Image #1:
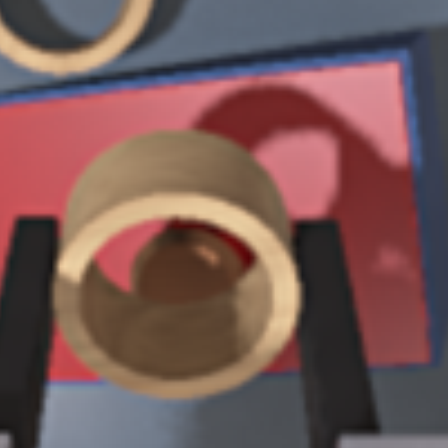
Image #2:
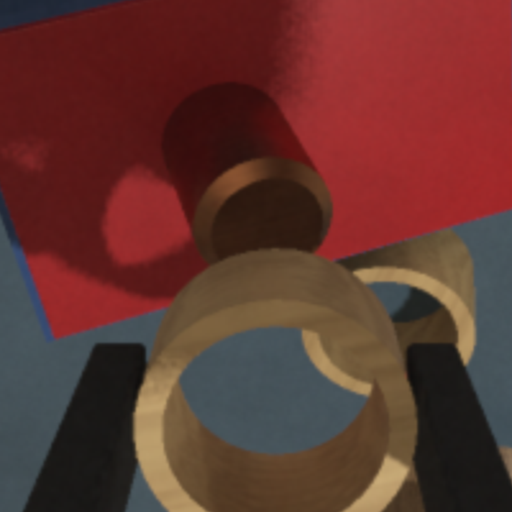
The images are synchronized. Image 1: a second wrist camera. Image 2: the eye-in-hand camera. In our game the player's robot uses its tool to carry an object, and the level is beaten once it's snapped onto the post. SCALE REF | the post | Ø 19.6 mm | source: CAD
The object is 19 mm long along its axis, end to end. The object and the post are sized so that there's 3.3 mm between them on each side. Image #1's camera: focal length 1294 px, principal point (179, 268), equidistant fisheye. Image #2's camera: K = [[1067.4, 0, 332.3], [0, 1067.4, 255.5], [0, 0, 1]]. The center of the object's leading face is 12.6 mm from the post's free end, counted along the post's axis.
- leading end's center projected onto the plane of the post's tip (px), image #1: (198, 209)
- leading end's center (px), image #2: (276, 365)

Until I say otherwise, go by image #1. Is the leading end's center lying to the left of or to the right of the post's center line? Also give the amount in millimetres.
2.2 mm right
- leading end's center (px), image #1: (176, 229)

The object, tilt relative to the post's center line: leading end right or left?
left

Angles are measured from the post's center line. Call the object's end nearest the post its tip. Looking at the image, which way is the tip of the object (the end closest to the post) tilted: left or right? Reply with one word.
left
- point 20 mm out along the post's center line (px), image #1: (148, 330)
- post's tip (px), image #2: (267, 228)

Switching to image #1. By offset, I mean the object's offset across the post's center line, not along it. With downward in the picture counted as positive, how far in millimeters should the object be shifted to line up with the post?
+13.2 mm

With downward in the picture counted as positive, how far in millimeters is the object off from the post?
-13.2 mm
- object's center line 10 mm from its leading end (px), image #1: (176, 265)
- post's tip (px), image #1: (184, 291)

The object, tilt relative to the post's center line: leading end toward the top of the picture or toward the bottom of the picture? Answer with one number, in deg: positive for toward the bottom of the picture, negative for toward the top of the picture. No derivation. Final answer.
-16

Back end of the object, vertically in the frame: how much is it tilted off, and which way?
16°, down
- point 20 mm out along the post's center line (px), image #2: (310, 315)
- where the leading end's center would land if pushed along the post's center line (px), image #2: (253, 310)
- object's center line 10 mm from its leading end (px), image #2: (276, 398)
